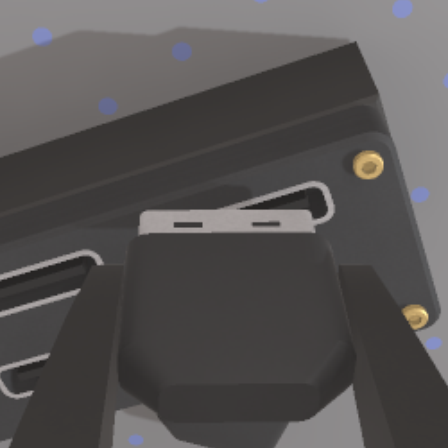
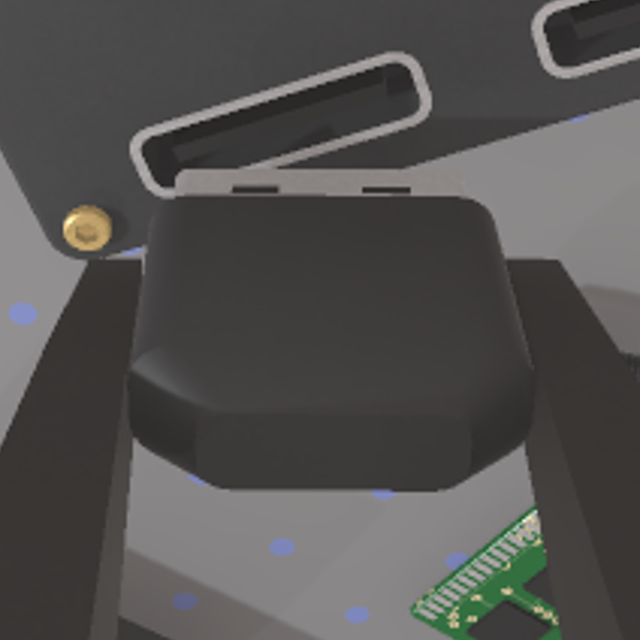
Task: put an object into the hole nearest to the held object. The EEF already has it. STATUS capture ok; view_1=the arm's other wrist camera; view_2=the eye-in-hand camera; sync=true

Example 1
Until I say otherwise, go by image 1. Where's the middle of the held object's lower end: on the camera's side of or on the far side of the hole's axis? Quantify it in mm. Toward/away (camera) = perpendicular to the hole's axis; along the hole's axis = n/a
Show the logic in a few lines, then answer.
Image 1: leading end at (225, 224), hole at (245, 223)
Image 2: leading end at (319, 195), hole at (279, 126)
Let g be the gap along the axis, d the offset away from image 1's camera, and s the offset to the right in image 1
s ≈ -3.6 mm
In image 1 it looks -0.2 mm out along the axis: 0.57 g + 0.82 d + 0.02 s = -0.2
In image 2 it looks 7.3 mm out along the axis: 0.53 g - 0.85 d + 0.05 s = 7.3
Solving: g = 6.6 mm, d = -4.7 mm
=> camera's side, 4.7 mm

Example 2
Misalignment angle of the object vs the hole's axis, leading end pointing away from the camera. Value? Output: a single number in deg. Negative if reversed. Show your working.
If it were straight, the object would be seen about 35° from end-on
It's seen about 38° from end-on
Its tail end leans 38 - 35 = 3° away from the camera, so its leading end points towards the camera
=> -3

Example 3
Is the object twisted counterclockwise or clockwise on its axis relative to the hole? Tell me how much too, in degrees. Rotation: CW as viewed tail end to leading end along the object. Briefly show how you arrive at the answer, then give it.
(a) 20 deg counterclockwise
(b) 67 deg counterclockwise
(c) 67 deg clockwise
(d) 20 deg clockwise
Across its leading end, its midline runs from (140, 224) to (310, 223)
Matched to the hole, that would run from (146, 247) to (307, 200)
So it's rolled about 20° clockwise
=> d

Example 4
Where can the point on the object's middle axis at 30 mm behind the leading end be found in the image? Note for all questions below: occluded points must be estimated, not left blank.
(235, 351)

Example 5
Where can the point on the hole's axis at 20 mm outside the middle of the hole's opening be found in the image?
(252, 292)

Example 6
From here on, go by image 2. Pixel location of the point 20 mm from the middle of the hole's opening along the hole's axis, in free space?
(282, 238)

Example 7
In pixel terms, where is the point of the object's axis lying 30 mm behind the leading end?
(329, 377)

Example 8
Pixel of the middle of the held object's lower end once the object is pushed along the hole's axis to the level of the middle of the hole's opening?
(316, 161)

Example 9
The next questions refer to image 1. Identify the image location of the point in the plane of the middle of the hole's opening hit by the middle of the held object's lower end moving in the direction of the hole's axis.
(224, 203)
